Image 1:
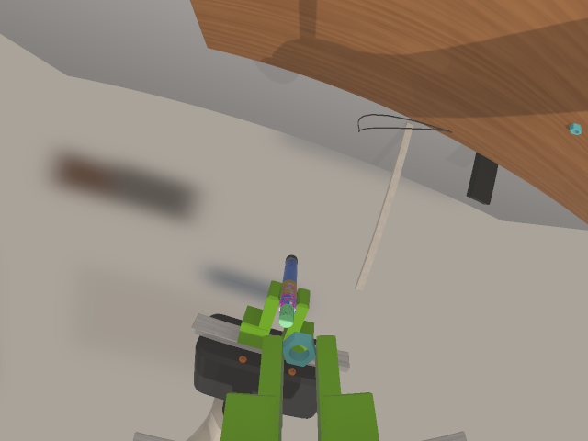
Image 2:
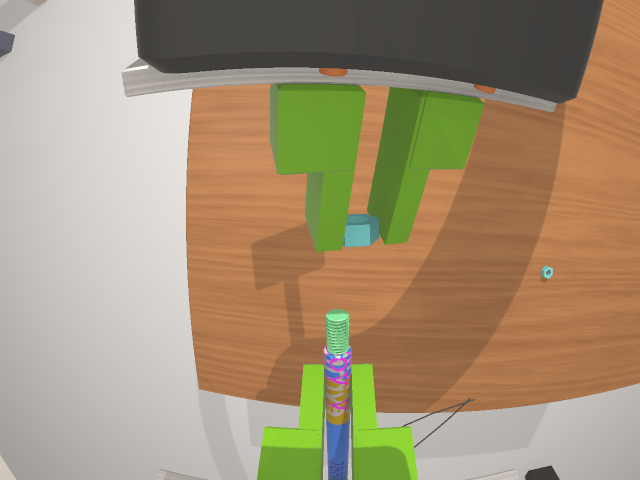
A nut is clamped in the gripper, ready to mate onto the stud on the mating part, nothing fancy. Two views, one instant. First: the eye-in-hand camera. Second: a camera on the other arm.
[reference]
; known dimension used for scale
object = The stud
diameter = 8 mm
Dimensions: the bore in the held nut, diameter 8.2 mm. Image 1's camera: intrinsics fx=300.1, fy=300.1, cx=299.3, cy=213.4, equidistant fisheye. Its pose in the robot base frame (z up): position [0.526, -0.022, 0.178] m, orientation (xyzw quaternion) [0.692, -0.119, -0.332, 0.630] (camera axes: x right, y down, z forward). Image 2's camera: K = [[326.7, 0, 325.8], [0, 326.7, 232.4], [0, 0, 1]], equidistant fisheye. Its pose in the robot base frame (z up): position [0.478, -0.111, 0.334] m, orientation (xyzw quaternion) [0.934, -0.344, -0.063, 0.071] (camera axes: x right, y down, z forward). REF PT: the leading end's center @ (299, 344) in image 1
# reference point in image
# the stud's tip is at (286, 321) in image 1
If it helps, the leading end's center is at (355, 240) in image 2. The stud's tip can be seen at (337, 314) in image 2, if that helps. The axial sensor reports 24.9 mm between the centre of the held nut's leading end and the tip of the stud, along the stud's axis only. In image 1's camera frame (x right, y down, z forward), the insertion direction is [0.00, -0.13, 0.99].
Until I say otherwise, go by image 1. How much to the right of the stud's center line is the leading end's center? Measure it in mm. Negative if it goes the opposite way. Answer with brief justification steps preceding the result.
Leading end at (299, 344), stud at (286, 321)
Gap along the axis ≈ 24.9 mm
Pushed straight on, it lands at (299, 319)
Its miss has a component of 13.2 px to the right
Scale that way ≈ 1.97 px/mm
Offset = 13.2 / 1.97 = 6.7 mm
So: +6.7
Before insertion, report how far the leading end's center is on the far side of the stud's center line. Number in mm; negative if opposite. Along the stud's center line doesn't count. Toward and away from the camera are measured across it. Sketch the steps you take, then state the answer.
Image 1: leading end at (299, 344), stud at (286, 321)
Image 2: leading end at (355, 240), stud at (337, 314)
Let g be the gap along the axis, d the offset away from image 1's camera, and s the offset to the right in image 1
s ≈ 6.7 mm
In image 1 it looks 9.8 mm out along the axis: 0.47 g + 0.88 d - 0.04 s = 9.8
In image 2 it looks 23.2 mm out along the axis: 0.86 g - 0.49 d + 0.12 s = 23.2
Solving: g = 25.0 mm, d = -1.9 mm
So: -1.9
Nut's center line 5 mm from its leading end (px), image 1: (299, 351)
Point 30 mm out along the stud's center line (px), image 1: (283, 353)
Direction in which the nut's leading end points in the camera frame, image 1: [0.03, -0.14, 0.99]
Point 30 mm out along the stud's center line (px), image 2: (336, 227)
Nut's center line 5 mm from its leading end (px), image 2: (355, 224)
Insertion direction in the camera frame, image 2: [0.02, 0.96, 0.28]
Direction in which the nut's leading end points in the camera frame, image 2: [0.05, 0.95, 0.30]
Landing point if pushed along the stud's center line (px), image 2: (355, 309)
